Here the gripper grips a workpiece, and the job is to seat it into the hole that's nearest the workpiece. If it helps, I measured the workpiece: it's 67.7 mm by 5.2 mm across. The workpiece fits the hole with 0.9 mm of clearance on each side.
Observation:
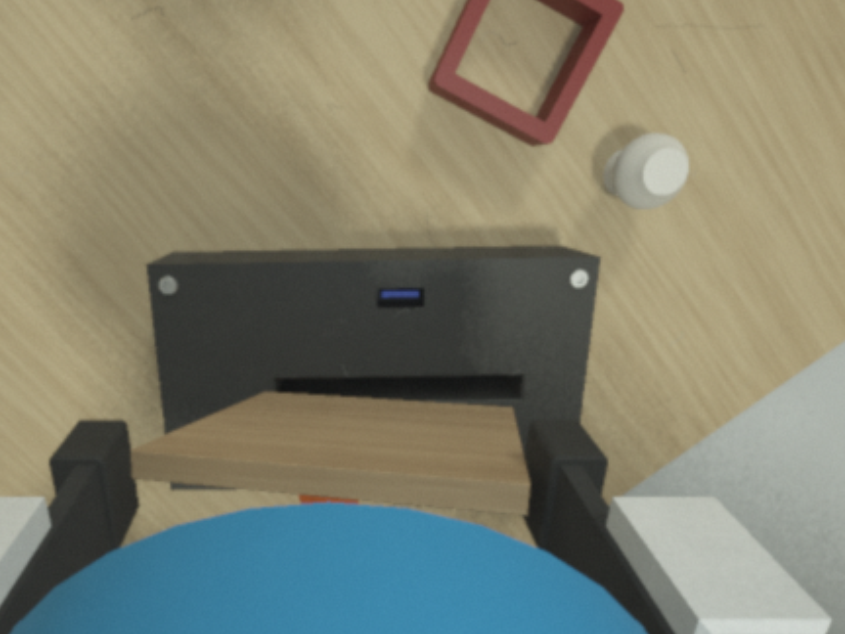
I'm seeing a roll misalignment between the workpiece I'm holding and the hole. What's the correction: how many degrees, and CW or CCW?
2° CCW
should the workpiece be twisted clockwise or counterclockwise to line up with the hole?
counterclockwise
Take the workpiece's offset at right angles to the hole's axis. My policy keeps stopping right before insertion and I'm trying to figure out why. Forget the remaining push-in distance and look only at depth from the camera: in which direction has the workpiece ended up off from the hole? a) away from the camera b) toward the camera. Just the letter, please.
a
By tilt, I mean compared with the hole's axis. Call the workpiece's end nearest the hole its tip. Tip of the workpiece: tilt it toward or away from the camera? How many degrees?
Toward, 12°
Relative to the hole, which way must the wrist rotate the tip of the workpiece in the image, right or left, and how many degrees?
Left, 10 degrees
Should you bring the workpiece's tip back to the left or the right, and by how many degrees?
The left, 10°
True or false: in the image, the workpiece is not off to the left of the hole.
False
